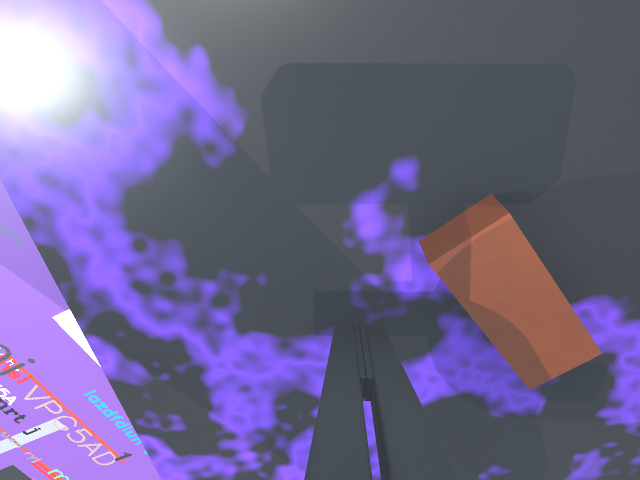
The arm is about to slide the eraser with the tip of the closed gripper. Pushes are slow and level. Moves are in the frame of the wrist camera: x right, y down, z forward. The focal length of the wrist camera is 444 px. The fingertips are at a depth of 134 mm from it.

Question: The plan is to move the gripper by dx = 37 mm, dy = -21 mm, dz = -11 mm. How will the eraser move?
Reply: It slides, and turns clockwise by about 30° (seen from above).

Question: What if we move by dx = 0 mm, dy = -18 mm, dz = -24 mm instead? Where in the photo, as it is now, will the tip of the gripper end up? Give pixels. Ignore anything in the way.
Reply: (366, 284)

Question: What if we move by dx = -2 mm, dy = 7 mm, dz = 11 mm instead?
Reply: (349, 351)
